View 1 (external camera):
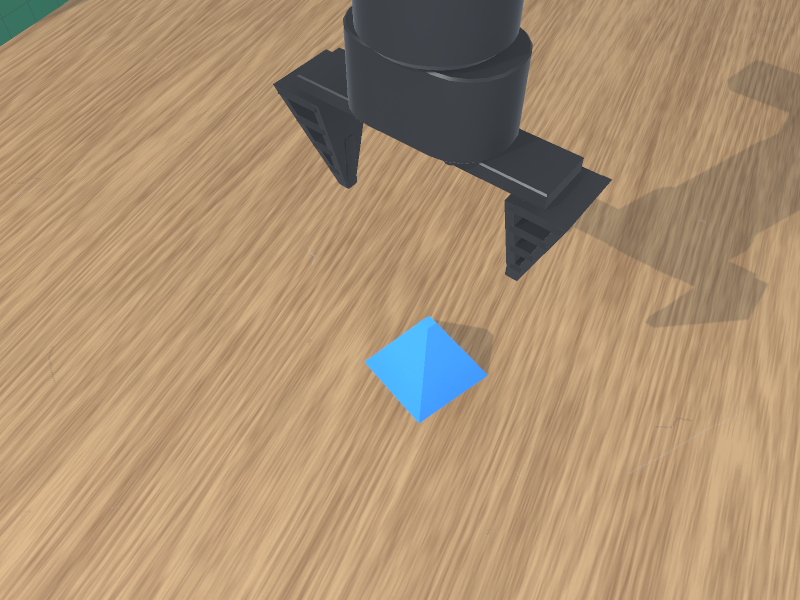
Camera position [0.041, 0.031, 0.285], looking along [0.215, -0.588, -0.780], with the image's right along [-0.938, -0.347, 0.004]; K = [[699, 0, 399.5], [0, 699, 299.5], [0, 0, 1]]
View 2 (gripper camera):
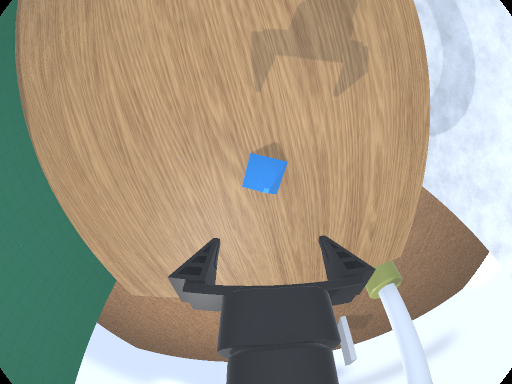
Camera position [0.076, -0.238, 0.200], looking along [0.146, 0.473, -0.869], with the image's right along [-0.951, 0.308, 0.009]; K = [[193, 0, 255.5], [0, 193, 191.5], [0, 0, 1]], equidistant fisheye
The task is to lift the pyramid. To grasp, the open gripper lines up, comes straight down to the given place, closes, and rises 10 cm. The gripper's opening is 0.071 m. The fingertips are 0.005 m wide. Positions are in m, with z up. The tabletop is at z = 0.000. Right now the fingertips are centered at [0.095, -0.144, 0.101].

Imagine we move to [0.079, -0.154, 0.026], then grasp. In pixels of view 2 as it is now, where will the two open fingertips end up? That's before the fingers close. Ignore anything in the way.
[241, 177] and [311, 176]

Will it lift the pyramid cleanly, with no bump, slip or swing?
No

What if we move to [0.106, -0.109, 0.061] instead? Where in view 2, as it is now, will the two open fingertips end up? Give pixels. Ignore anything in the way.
[229, 239] and [301, 238]

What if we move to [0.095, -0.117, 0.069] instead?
[237, 236] and [313, 234]

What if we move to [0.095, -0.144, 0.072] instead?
[225, 216] and [309, 214]

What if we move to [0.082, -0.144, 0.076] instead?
[238, 216] and [324, 213]
